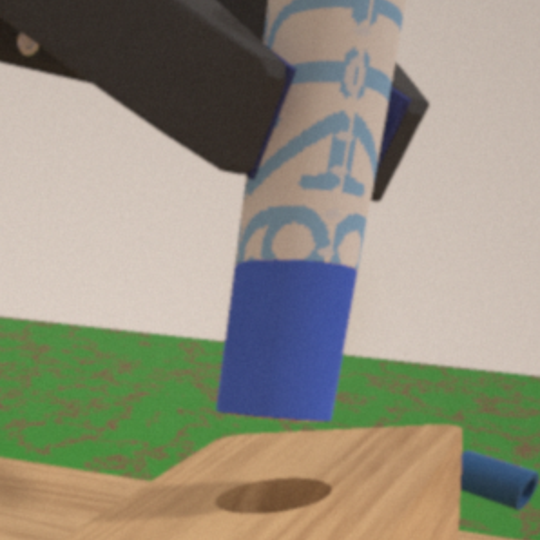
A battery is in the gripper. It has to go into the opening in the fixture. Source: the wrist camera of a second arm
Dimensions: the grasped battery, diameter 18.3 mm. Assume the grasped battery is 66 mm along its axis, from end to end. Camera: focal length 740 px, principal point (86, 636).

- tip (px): (272, 417)
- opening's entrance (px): (272, 494)
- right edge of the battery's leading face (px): (330, 422)
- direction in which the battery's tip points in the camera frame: [-0.08, 0.94, 0.34]
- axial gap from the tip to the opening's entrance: 12 mm
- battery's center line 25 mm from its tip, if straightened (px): (260, 245)
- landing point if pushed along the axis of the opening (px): (277, 489)

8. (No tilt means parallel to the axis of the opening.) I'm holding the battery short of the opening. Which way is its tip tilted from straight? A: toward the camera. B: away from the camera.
A

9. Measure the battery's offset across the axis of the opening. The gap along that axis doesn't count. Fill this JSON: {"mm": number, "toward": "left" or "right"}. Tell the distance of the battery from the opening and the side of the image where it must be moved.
{"mm": 1, "toward": "left"}

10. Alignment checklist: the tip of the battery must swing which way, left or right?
right

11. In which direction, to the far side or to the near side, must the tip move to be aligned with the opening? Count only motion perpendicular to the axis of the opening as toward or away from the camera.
near side

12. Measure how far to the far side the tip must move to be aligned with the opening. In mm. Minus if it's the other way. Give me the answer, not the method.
-3
